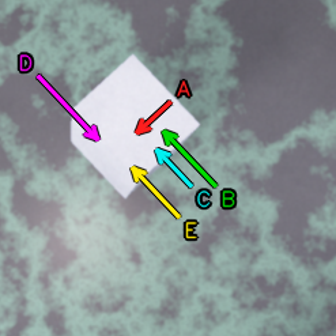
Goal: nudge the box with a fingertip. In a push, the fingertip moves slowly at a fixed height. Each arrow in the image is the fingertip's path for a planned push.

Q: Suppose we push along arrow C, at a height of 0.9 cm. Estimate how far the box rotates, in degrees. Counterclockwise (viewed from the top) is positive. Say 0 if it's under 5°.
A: 17
